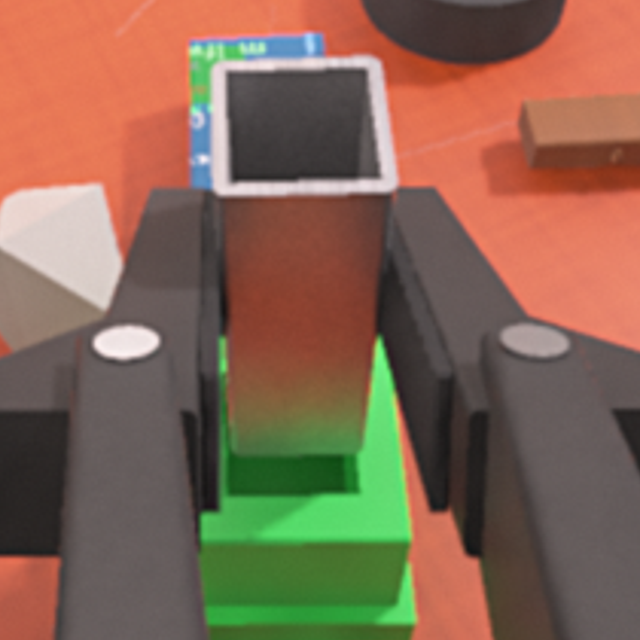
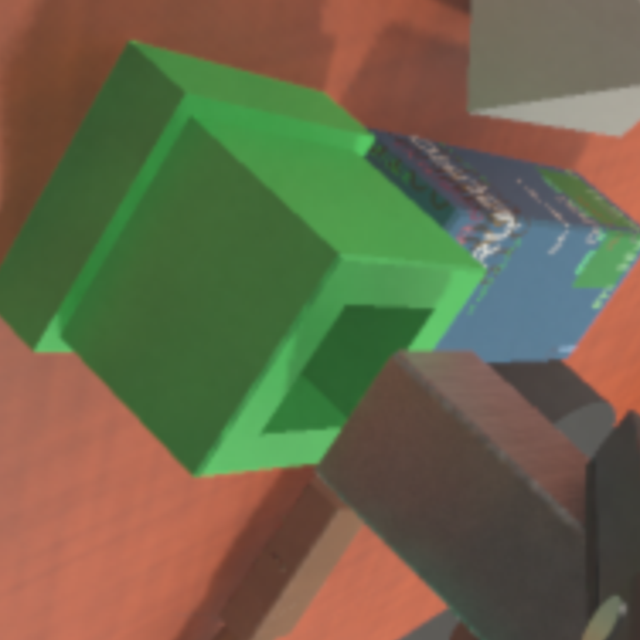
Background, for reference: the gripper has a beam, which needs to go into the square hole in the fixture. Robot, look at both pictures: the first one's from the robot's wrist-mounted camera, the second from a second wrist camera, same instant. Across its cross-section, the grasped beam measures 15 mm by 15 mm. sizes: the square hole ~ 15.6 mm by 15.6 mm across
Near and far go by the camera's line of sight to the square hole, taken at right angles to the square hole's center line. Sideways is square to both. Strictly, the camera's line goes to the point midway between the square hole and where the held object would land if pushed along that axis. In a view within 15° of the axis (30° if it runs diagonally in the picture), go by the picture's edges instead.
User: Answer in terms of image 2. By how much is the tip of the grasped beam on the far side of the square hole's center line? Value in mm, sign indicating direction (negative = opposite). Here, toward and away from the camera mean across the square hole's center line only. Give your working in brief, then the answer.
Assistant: Image 2: tip at (396, 410), square hole at (350, 369)
Image 1: tip at (294, 392), square hole at (288, 431)
Let g be the gap along the axis, d the offset away from image 2's camera, and s the offset downward in image 2
s ≈ -0.2 mm
In image 2 it looks 5.9 mm out along the axis: 0.9 g + 0.44 d = 5.9
In image 1 it looks 4.3 mm out along the axis: 0.43 g + 0.85 d - 0.32 s = 4.3
Solving: g = 5.5 mm, d = 2.2 mm
Answer: 2.2

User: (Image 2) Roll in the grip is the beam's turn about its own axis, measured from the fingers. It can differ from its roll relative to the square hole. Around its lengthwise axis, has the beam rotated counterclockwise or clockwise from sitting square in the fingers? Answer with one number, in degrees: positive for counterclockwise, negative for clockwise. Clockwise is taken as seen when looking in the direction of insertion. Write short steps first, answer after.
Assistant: Across its tip, its midline runs from (356, 468) to (438, 350)
Square in the fingers, that would run from (356, 468) to (438, 350)
So it's rolled about 0°
Answer: 0

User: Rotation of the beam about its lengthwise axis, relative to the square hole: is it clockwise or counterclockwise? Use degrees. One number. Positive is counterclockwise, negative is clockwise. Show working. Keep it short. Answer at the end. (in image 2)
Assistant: Across its tip, its midline runs from (356, 468) to (438, 350)
Matched to the square hole, that would run from (356, 468) to (438, 350)
So it's rolled about 0°
Answer: 0

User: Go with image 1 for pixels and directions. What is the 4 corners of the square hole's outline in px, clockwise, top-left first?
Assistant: (222, 372), (349, 370), (361, 495), (223, 496)

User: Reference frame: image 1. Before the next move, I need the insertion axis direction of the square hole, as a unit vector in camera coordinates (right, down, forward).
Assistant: [0.06, 0.69, 0.72]

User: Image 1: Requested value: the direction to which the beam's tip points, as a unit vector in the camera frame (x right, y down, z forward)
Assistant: [0.06, 0.69, 0.73]

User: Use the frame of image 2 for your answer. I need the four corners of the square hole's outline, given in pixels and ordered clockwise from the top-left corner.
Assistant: (345, 304), (436, 308), (355, 426), (259, 434)

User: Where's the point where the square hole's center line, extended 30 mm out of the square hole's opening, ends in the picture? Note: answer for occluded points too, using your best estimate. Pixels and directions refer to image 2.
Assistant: (567, 578)

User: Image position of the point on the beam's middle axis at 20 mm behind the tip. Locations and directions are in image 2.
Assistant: (539, 548)

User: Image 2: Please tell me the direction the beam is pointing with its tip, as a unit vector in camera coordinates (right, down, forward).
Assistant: [-0.70, -0.64, 0.31]

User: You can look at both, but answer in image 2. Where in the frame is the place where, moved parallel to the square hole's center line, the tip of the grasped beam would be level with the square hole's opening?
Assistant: (359, 374)

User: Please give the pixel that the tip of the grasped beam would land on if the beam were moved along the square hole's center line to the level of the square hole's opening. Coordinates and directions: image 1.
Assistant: (294, 414)
